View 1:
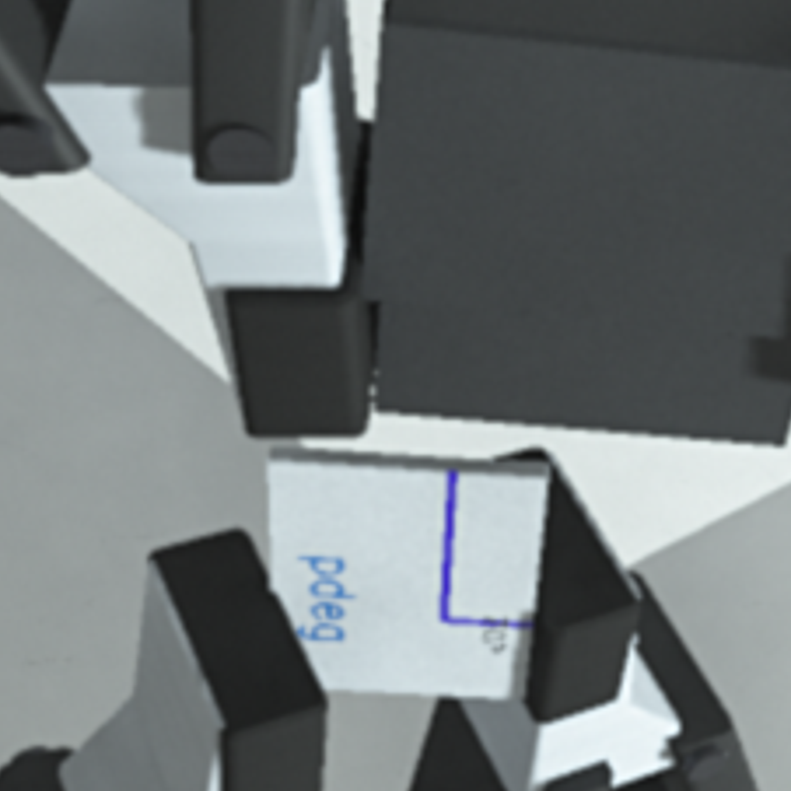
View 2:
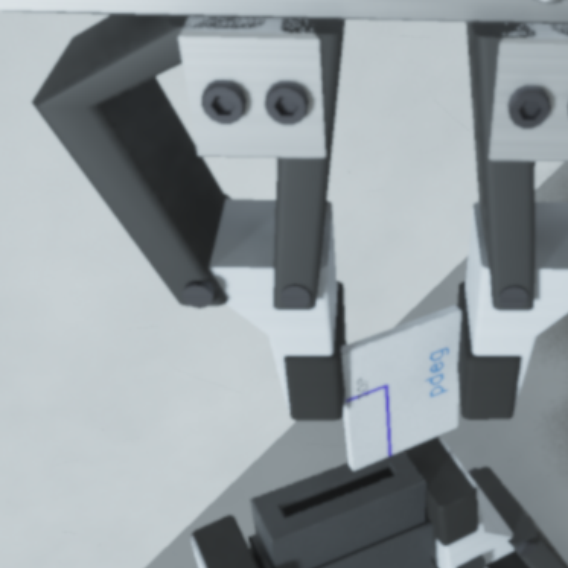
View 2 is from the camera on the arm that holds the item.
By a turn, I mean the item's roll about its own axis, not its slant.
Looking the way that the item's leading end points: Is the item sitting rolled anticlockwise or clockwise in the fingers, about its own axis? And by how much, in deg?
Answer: anticlockwise, 27 degrees
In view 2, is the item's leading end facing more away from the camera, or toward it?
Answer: away
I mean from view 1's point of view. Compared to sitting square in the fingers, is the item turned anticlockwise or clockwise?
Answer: clockwise
